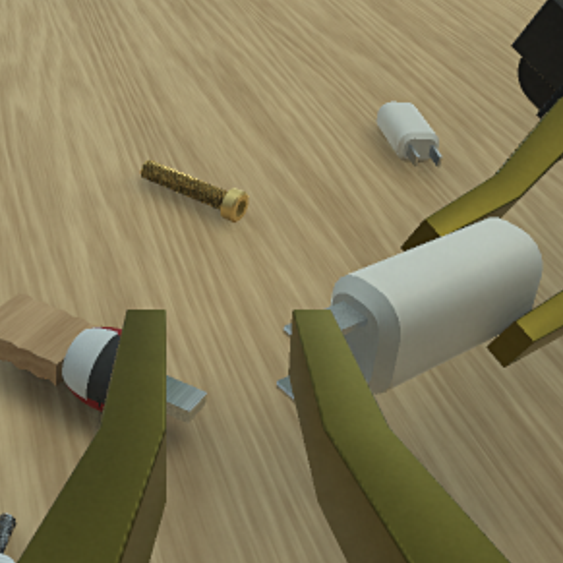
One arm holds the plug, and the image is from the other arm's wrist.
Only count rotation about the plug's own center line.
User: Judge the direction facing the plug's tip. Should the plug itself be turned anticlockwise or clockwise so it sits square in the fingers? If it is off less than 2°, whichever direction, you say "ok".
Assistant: clockwise
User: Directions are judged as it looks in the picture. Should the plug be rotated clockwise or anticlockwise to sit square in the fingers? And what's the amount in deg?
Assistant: 25.2° clockwise
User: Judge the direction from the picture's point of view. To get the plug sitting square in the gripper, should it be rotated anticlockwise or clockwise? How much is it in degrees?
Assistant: 25.2° clockwise
